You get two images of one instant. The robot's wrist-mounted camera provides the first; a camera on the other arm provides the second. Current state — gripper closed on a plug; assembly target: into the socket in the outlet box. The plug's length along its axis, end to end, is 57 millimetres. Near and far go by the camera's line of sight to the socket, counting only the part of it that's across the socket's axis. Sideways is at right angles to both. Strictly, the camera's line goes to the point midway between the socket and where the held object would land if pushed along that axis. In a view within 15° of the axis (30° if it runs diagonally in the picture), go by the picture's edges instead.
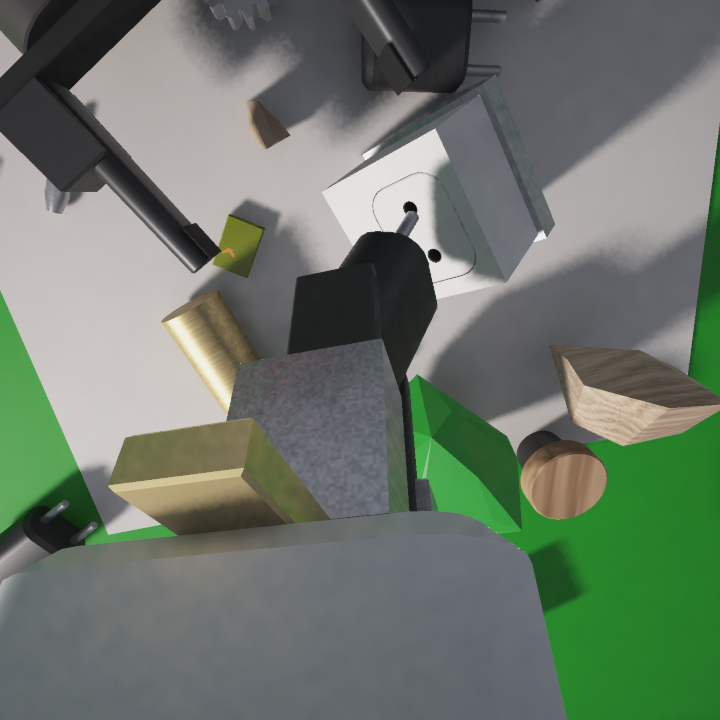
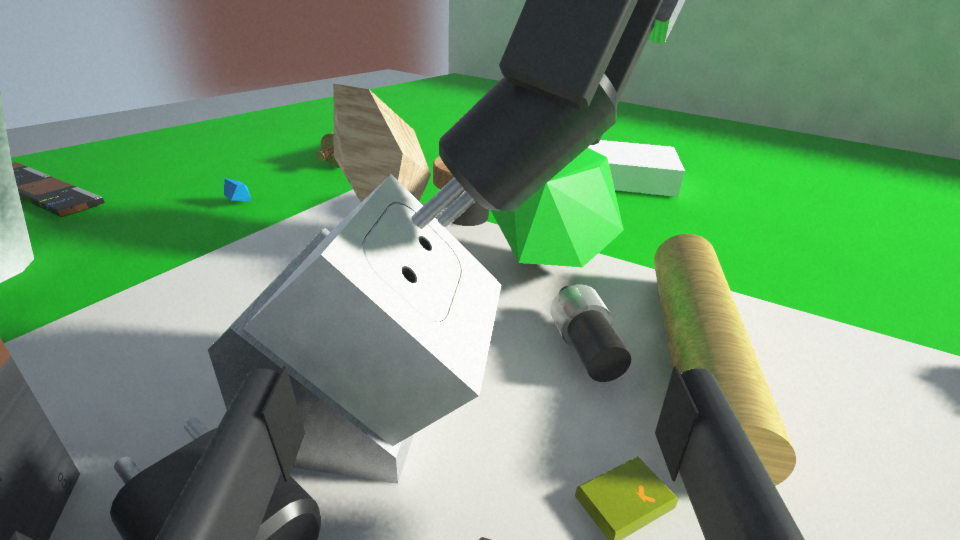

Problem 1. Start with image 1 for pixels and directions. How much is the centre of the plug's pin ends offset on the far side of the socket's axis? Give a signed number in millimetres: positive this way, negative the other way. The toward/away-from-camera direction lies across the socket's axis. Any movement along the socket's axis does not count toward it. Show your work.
Image 1: leading end at [418, 240], socket at [422, 232]
Image 2: leading end at [429, 223], socket at [417, 258]
Let g be the gap along the axis, d the offset away from image 1's camera, and s the offset to the right in image 1
s ≈ 0.8 mm
In image 1 it looks 2.5 mm out along the axis: 0.62 g + 0.79 d = 2.5
In image 2 it looks -5.5 mm across the axis (down is positive): 0.83 d - 0.55 s = -5.5
Solving: g = 11.8 mm, d = -6.1 mm
So: -6.1

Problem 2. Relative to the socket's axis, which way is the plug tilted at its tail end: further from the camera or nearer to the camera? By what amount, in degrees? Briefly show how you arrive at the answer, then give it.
If it were straight, the plug would be seen about 39° from end-on
It's seen about 44° from end-on
Its tail end leans 44 - 39 = 5° further from the camera, so its leading end points nearer to the camera
So: Further, 5°

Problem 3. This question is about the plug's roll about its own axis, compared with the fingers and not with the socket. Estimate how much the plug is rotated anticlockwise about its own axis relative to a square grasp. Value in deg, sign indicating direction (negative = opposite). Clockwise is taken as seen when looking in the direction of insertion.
+2

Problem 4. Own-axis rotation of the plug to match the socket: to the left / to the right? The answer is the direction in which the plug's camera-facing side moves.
Left

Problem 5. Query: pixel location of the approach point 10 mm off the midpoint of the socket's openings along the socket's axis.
[409, 246]

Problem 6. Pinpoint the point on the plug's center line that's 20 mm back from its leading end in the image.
[396, 280]

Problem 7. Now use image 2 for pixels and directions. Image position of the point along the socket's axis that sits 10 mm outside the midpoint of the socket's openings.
[441, 239]

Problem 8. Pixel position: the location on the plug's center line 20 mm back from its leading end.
[481, 175]

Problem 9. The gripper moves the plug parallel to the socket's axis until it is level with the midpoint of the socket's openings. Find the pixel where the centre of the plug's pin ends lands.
[402, 246]

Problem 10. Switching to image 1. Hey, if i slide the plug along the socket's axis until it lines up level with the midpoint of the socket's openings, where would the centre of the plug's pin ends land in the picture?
[434, 224]

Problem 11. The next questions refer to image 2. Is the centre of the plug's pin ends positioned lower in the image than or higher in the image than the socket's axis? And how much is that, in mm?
Higher, 5.5 mm

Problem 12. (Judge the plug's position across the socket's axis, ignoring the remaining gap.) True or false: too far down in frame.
False
